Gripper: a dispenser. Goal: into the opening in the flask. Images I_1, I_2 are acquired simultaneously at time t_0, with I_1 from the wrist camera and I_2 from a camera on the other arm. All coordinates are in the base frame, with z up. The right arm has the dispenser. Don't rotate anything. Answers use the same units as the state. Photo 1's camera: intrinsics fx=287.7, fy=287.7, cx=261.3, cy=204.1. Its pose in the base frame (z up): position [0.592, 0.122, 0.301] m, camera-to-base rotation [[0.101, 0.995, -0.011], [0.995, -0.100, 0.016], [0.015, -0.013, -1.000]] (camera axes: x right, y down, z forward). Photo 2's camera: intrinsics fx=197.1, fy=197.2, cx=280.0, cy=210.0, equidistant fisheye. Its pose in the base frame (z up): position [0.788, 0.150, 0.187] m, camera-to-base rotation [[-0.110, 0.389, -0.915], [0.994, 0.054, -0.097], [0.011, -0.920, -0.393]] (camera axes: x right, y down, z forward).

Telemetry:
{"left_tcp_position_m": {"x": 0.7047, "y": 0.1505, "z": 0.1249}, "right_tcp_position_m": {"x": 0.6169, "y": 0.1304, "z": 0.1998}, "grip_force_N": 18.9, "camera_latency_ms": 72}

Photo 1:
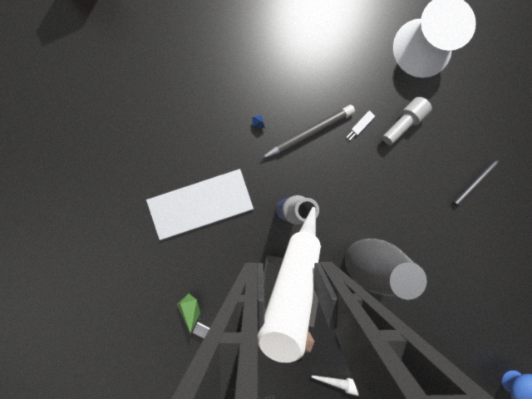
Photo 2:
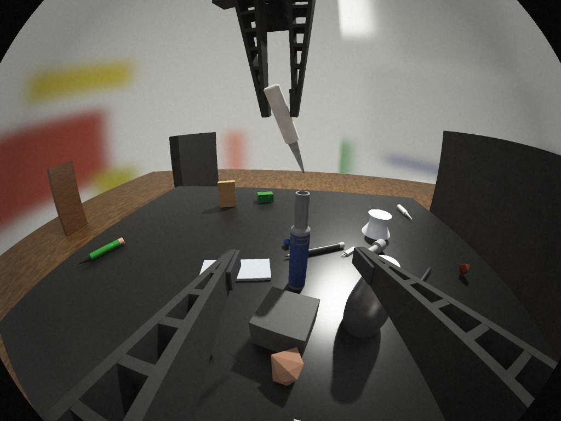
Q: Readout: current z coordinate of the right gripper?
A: 0.1998 m

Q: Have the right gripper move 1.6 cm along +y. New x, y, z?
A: {"x": 0.6169, "y": 0.1464, "z": 0.1998}

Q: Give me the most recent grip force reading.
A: 18.9 N

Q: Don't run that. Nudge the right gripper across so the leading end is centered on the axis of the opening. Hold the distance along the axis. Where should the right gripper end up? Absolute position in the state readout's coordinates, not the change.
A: {"x": 0.6179, "y": 0.1303, "z": 0.1998}
